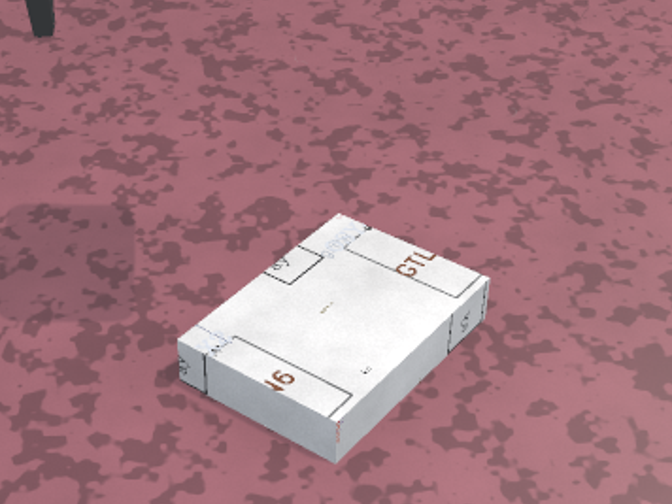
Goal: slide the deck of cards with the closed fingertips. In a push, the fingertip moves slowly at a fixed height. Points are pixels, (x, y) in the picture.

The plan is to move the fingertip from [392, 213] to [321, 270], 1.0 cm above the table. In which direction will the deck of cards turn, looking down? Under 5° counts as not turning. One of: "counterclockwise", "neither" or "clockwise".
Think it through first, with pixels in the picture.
In the picture, it goes mostly left.
The center of mass is at [337, 328].
The push's line passes above the center of mass.
Pushing left, above the center of mass, turns it counterclockwise.
Answer: counterclockwise
